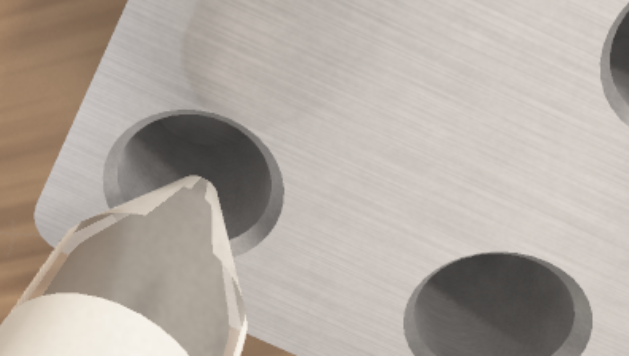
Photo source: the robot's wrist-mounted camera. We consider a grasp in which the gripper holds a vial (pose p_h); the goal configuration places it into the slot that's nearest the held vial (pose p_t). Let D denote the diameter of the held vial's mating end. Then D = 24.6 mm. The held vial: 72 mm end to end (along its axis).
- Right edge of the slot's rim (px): (269, 204)
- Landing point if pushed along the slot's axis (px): (204, 150)
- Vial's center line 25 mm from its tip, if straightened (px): (174, 330)
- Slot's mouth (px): (192, 189)
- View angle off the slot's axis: 36.7°
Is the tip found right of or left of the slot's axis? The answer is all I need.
Right
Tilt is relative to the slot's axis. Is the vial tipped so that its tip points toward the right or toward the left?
Its tip points toward the right.
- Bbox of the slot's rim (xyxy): [114, 121, 271, 252]
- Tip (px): (197, 194)
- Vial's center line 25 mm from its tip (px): (136, 320)
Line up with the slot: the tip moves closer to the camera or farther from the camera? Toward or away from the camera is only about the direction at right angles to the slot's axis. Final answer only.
Farther
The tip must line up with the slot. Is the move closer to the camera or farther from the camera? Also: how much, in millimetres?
Farther, 7.5 mm
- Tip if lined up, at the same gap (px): (184, 235)
